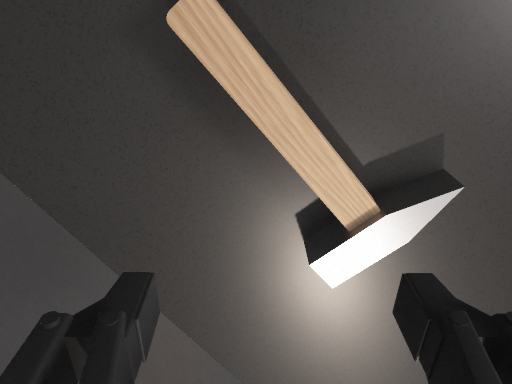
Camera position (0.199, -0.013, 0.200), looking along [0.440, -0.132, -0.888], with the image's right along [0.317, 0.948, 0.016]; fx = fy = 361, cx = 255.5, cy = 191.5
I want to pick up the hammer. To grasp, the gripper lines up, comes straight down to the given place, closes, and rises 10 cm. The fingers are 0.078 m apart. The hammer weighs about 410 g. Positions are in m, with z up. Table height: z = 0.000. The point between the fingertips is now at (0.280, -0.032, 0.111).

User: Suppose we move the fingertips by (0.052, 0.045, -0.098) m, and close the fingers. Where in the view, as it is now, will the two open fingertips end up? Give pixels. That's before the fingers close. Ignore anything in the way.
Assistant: (297, 221) and (423, 222)

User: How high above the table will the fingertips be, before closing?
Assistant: 0.013 m

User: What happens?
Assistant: It's held firmly, and lifts cleanly.

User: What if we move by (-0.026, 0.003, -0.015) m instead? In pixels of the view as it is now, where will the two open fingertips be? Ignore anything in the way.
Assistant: (142, 200) and (379, 202)

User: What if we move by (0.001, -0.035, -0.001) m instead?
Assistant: (65, 320) and (294, 320)
